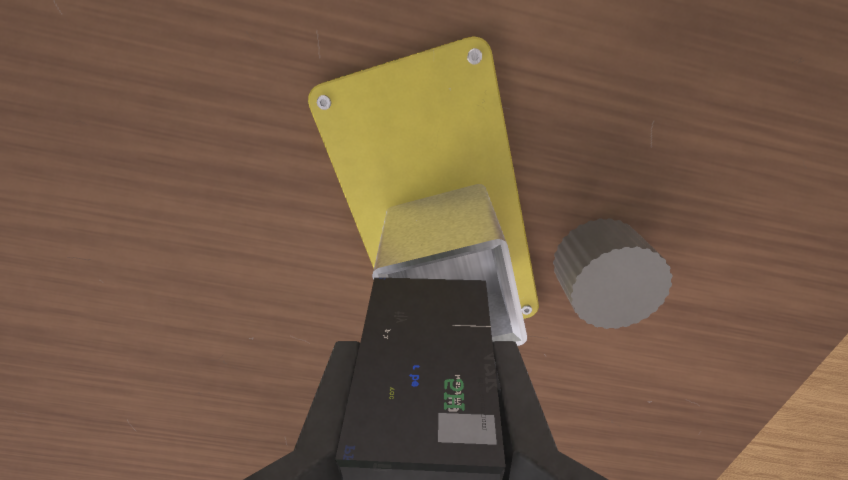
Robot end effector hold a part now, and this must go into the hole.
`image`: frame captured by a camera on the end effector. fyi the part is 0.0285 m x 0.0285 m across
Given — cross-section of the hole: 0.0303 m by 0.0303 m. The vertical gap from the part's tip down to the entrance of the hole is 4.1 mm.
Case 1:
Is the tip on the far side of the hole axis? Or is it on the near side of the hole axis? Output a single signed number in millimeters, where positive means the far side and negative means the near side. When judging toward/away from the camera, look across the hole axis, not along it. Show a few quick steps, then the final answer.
Tip at (429, 314), hole at (453, 308)
Gap along the axis ≈ 4.1 mm
Pushed straight in, it lands at (429, 305)
Its miss has a component of 4.4 px to the near side
Scale that way ≈ 2.82 px/mm
Offset = 4.4 / 2.82 = 1.6 mm
=> -1.6
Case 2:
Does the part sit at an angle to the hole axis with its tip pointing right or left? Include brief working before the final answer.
Tip at (429, 314)
30 mm back along its center line: (424, 416)
If it were straight, that would be at (431, 402)
The difference has a component of 7.8 px left
At about 4.62 px/mm, that's 7.8 / 4.62 = 1.7 mm
Its tail end leans asin(1.7 / 30) = 3° that way, so its tip points right
=> right
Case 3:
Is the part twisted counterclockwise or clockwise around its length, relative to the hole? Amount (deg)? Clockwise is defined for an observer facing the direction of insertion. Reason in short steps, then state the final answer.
Across its tip, its midline runs from (381, 312) to (478, 315)
Matched to the hole, that would run from (384, 321) to (477, 306)
So it's rolled about 16° clockwise
=> 16° clockwise
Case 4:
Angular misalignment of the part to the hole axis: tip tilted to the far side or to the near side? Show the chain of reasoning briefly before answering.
Tip at (429, 314)
30 mm back along its center line: (424, 416)
If it were straight, that would be at (431, 402)
The difference has a component of 16.5 px to the far side
At about 3.21 px/mm, that's 16.5 / 3.21 = 5.1 mm
Its tail end leans asin(5.1 / 30) = 10° that way, so its tip points to the near side
=> near side
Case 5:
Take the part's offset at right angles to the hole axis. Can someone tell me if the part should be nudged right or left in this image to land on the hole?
It should be nudged right.
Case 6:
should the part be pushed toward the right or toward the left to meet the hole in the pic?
toward the right
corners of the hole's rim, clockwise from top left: (386, 278), (494, 252), (514, 336), (417, 357)
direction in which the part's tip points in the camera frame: [0.05, -0.61, 0.79]
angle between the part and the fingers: 10°
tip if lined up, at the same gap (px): (454, 317)
